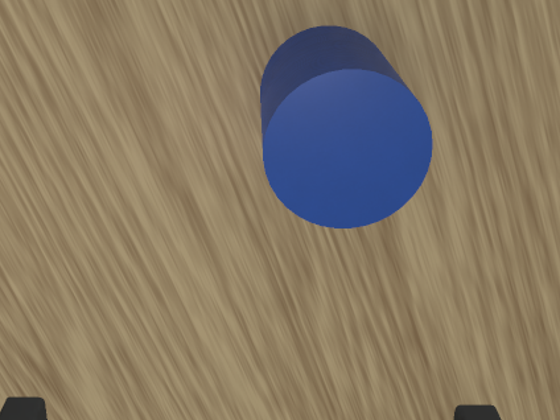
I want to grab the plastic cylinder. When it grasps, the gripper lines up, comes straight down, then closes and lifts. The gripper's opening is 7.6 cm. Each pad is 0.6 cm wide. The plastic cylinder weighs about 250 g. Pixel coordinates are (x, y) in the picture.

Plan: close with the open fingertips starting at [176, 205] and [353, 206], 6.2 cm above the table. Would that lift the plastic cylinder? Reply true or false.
false
